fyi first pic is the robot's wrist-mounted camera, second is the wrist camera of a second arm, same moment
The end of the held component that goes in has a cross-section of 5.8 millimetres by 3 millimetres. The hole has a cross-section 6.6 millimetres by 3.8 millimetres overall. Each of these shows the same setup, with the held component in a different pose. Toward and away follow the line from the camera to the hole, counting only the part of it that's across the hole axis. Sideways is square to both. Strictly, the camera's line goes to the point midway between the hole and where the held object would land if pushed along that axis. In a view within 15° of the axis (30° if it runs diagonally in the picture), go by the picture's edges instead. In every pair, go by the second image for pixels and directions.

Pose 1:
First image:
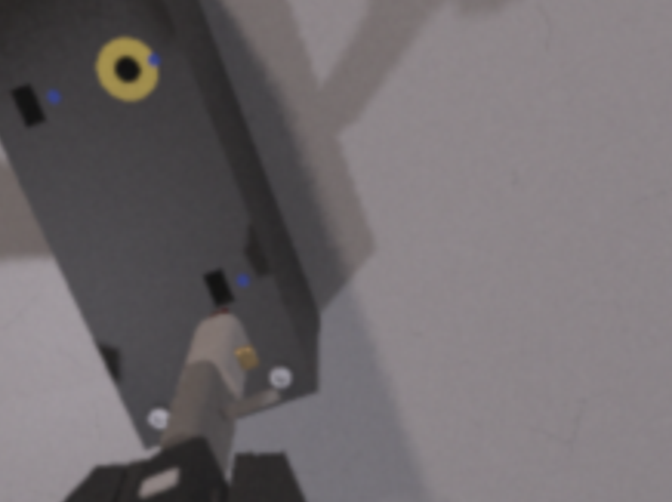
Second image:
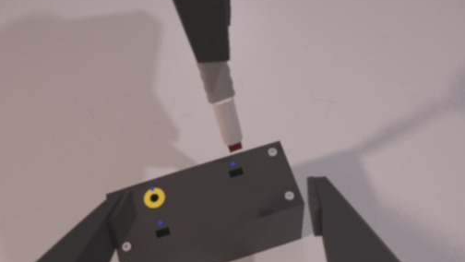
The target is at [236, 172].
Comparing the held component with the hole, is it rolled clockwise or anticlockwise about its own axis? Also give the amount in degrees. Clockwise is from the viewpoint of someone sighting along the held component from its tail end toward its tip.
anticlockwise, 2°
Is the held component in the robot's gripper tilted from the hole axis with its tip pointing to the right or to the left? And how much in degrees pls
right, 3°
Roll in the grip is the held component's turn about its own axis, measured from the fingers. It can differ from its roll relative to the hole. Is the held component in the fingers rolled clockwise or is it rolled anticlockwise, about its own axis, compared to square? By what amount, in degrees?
anticlockwise, 18°
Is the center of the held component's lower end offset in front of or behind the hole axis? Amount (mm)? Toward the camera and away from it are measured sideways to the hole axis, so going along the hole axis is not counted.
behind, 2 mm
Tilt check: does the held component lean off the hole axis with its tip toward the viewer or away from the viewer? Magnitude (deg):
toward, 1°

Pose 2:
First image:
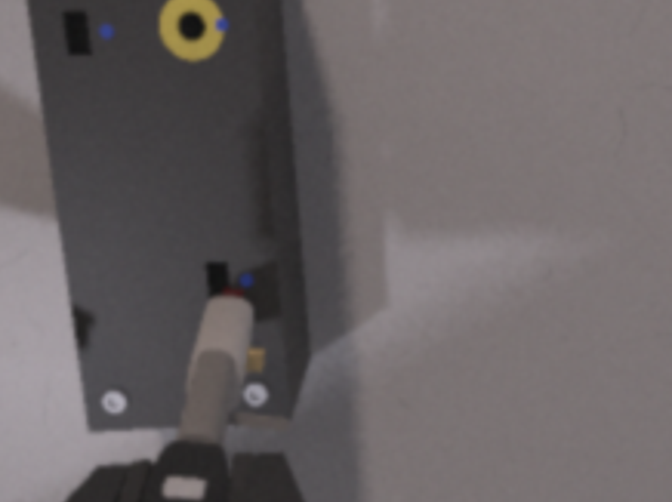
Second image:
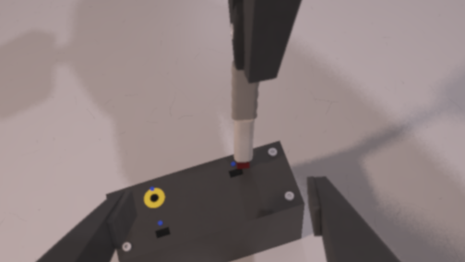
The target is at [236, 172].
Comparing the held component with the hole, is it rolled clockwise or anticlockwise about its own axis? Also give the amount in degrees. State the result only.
clockwise, 11°
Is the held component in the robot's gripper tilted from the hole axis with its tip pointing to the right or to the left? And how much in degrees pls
left, 6°
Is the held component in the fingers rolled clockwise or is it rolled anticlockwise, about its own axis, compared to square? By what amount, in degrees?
clockwise, 11°
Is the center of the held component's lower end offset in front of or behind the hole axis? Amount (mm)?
behind, 3 mm
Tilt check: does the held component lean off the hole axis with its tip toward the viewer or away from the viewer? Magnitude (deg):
toward, 4°

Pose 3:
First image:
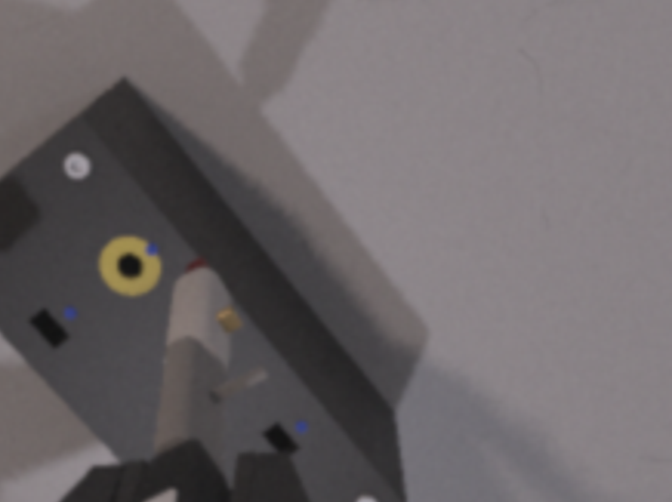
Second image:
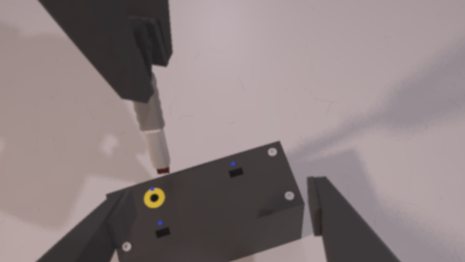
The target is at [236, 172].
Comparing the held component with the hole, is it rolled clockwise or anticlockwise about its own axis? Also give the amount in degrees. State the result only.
clockwise, 9°
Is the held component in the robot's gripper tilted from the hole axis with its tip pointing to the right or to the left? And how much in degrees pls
left, 6°
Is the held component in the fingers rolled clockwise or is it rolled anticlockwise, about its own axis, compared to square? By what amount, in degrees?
anticlockwise, 24°

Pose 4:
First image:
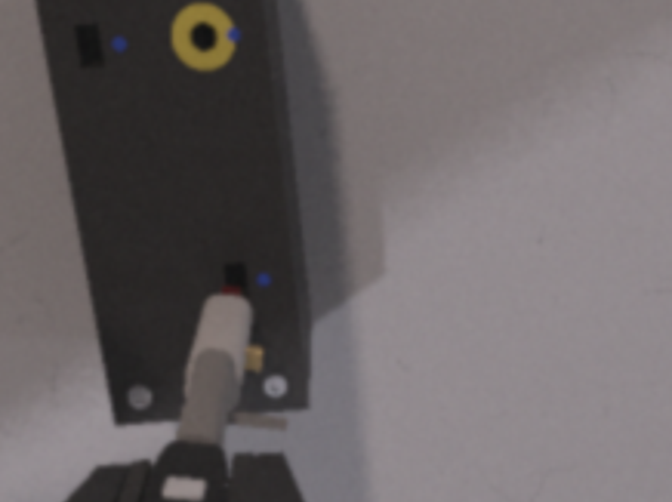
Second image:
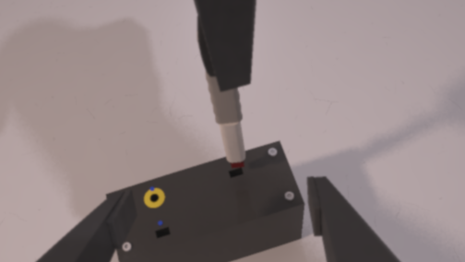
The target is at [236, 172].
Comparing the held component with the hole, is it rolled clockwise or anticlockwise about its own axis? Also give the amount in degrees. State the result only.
clockwise, 12°
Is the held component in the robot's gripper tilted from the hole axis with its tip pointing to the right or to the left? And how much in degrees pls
0°
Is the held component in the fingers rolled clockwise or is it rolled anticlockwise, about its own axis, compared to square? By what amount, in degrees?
clockwise, 11°
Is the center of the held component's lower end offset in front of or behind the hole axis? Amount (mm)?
0 mm
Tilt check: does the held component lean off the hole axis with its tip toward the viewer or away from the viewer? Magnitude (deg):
0°
